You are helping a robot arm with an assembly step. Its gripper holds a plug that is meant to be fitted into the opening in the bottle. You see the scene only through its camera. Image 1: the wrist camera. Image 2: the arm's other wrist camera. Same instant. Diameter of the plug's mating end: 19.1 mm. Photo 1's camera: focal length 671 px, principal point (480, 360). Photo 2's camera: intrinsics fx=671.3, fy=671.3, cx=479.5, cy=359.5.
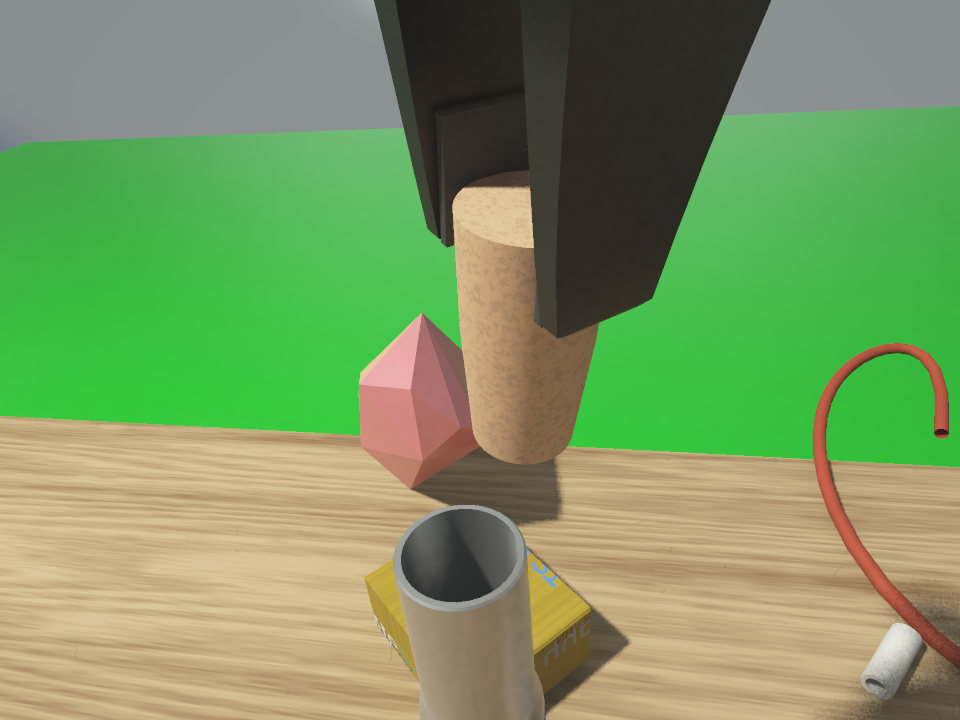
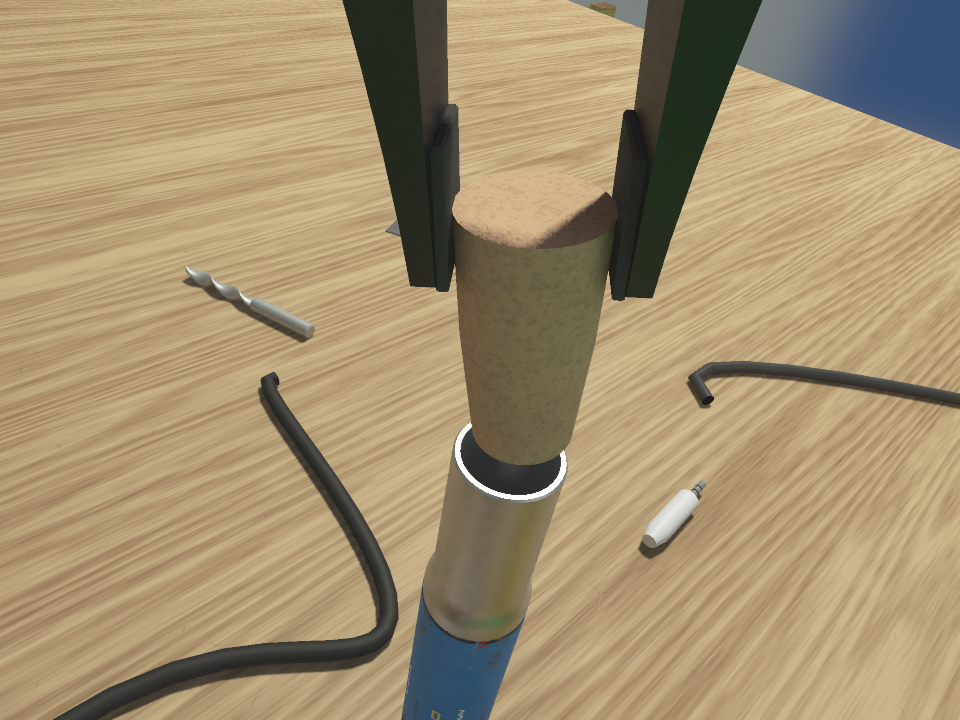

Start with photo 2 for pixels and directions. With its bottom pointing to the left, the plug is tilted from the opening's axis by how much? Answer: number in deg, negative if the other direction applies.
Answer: -7.9

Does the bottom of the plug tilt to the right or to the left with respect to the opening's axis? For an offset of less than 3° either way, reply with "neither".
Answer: right

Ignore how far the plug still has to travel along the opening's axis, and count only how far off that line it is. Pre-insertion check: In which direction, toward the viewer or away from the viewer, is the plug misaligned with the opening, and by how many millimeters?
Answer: Toward the viewer, 14 mm

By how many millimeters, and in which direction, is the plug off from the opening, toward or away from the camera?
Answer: 14 mm toward the camera
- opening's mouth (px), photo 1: (459, 552)
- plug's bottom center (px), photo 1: (522, 426)
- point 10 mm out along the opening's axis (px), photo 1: (453, 510)
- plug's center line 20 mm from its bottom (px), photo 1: (528, 325)
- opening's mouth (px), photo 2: (510, 454)
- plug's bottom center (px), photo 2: (522, 426)
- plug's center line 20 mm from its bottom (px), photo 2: (527, 325)
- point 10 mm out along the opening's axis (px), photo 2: (520, 418)
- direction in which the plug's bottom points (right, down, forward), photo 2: [0.00, 0.77, 0.64]
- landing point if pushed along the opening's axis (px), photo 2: (500, 509)
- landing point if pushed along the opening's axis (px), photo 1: (528, 520)

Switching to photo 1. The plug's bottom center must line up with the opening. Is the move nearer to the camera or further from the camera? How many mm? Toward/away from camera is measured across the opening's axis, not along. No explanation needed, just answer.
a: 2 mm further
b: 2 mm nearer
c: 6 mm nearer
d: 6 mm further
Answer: c

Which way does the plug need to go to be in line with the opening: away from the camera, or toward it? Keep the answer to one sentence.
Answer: It needs to go toward the camera.

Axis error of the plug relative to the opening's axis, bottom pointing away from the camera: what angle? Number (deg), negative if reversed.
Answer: 6.8

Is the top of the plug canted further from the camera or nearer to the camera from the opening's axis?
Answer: nearer
